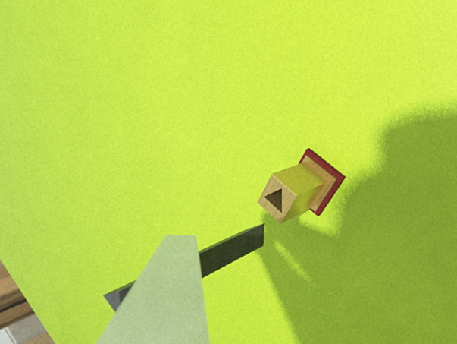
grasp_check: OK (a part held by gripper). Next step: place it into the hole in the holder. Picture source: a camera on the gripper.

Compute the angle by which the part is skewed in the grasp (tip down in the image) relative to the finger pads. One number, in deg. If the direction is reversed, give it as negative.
0

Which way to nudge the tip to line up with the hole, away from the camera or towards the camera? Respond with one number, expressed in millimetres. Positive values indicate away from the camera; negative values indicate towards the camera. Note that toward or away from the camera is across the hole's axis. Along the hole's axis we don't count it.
9.0

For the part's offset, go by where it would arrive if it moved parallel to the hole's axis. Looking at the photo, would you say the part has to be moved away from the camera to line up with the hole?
Yes

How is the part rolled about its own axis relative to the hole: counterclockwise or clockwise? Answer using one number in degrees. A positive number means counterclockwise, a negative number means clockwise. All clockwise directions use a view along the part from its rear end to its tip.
-4

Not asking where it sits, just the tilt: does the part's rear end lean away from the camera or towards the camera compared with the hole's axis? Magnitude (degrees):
Towards, 1 deg
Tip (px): [258, 232]
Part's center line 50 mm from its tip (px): [154, 283]
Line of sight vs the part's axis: 42 deg
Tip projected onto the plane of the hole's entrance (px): [299, 211]
